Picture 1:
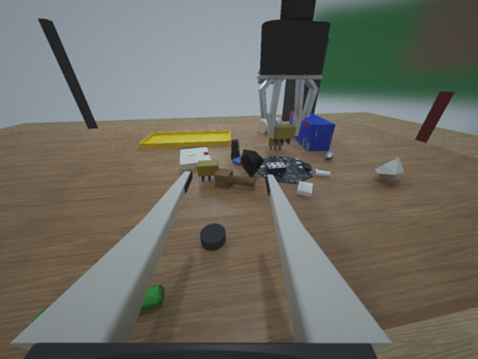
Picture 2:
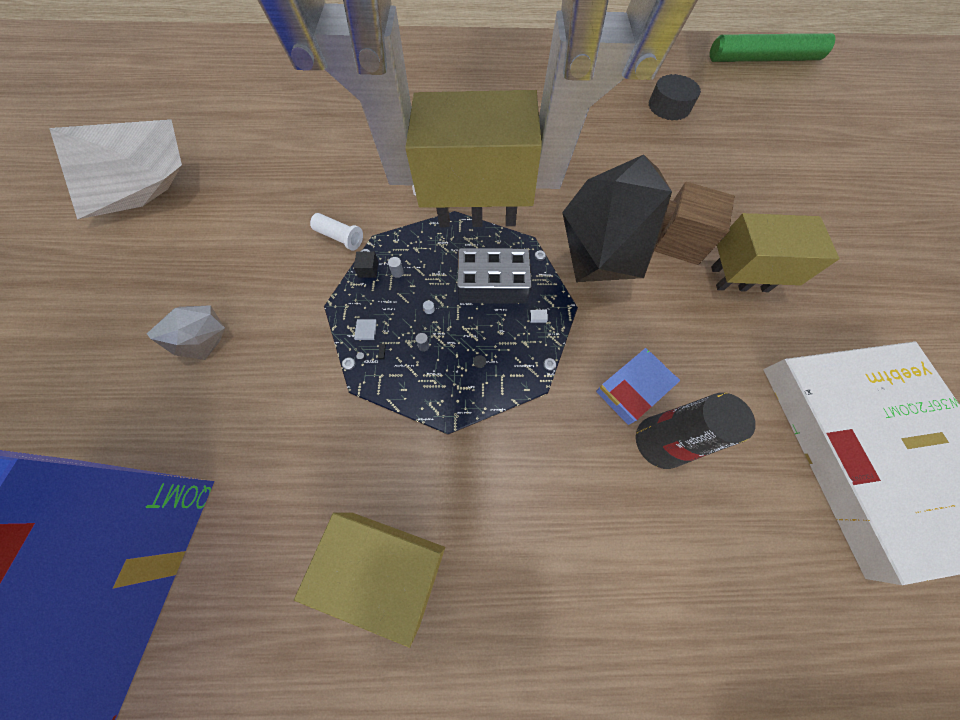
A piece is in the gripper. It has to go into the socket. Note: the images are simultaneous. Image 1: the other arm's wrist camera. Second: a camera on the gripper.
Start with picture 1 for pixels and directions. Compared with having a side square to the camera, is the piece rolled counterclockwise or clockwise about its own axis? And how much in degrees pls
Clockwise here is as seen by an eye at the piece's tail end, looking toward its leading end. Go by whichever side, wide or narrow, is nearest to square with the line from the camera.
Unclear from this view: somewhere between 16° counterclockwise and 49° counterclockwise. A closer look or another angle would help.
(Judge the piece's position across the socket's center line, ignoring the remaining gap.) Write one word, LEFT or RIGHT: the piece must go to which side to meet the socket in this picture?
LEFT
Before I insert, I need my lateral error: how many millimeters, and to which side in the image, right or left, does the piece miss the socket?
5.3 mm, right
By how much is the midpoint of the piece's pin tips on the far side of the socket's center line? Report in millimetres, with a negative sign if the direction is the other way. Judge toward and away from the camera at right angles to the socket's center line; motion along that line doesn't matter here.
10.1
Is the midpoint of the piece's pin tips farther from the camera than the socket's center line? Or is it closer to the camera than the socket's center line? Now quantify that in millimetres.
farther, 10.1 mm
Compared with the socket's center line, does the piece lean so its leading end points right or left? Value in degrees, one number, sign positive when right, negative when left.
-3
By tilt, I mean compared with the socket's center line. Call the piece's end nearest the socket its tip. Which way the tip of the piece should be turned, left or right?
It should be turned to the right.
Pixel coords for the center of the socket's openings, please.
(276, 164)
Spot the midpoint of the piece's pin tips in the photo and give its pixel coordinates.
(281, 143)
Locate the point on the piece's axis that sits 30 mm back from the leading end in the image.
(283, 127)
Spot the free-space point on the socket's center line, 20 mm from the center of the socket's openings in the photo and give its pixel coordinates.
(277, 155)
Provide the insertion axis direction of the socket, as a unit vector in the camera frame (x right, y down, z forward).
[0.00, 0.87, 0.50]
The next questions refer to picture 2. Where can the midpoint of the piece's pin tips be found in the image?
(477, 210)
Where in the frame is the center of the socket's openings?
(494, 267)
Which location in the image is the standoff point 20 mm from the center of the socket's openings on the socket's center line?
(496, 238)
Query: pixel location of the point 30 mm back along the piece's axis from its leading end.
(474, 130)
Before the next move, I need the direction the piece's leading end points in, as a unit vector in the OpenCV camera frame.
[0.03, 0.41, 0.91]
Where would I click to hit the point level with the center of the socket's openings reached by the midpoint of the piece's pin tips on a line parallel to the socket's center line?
(476, 279)
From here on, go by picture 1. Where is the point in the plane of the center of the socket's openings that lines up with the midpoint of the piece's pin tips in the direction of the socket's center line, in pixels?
(279, 163)
